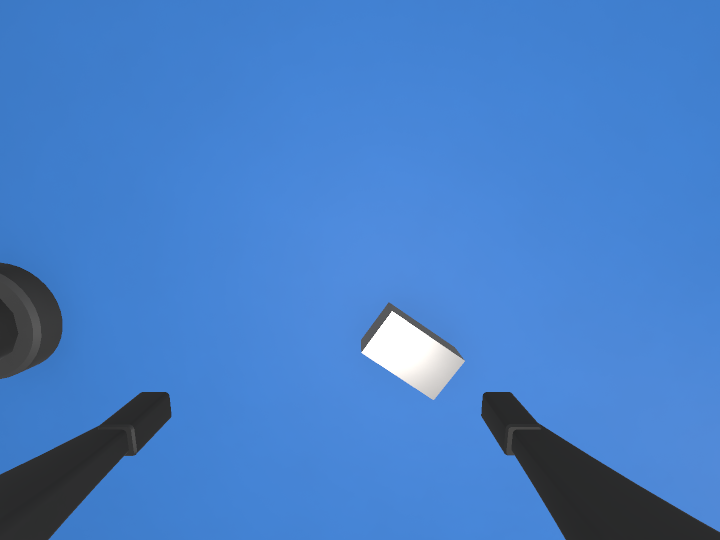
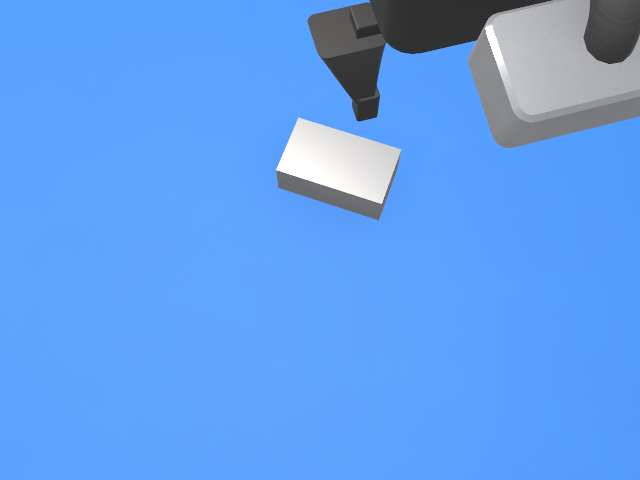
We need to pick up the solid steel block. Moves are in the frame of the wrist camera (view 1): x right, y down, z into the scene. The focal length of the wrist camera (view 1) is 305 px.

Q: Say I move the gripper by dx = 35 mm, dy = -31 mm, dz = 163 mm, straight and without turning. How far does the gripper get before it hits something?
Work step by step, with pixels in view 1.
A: Path of the gripper's tip: (326, 404) to (389, 284)
Height above the table: 150 mm to -16 mm
After 154 mm, a finger hits the table at (459, 293).
Answer: About 154 mm

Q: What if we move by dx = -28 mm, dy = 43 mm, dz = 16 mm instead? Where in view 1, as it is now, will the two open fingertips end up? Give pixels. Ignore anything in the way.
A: (122, 501) and (389, 500)

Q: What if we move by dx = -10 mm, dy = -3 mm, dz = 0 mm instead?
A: (140, 396) and (450, 396)

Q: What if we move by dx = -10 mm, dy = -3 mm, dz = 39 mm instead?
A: (203, 360) and (424, 360)

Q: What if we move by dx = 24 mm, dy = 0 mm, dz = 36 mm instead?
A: (277, 368) and (503, 368)

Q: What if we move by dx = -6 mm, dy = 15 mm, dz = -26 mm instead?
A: (79, 516) and (501, 515)

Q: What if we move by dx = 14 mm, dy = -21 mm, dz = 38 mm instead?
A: (255, 319) and (478, 319)

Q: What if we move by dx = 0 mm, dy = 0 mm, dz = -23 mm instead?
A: (112, 446) and (518, 446)
